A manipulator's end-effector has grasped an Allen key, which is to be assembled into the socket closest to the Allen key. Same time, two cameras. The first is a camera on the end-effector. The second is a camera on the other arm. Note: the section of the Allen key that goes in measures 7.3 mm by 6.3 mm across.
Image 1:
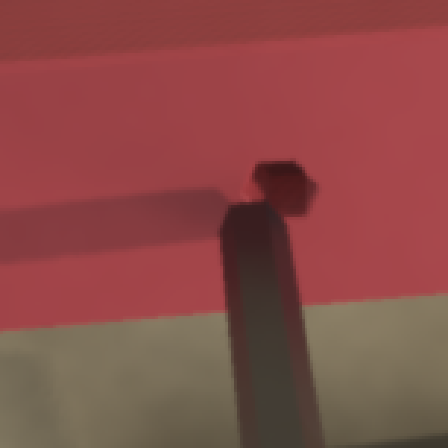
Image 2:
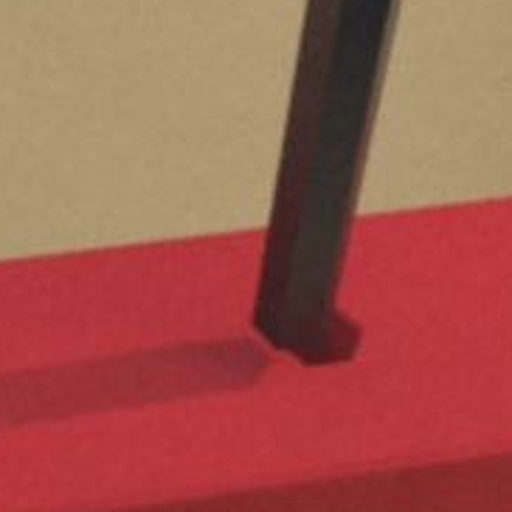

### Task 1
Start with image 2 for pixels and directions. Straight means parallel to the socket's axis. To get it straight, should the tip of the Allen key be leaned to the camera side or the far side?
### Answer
Lean it 2° to the far side.
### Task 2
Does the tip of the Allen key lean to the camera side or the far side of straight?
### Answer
It leans to the camera side, by 2°.
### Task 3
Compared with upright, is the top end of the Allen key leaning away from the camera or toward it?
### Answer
away
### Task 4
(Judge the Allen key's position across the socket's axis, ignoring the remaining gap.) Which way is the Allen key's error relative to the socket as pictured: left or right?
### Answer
Left
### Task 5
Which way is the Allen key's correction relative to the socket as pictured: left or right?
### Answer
Right
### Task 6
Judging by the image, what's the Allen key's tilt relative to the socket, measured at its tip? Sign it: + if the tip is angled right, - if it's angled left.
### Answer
-8°
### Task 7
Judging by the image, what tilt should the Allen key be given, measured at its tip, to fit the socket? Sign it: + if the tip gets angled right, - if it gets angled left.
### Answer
8°
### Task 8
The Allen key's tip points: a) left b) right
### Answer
a
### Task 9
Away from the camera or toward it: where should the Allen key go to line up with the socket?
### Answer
Away from it
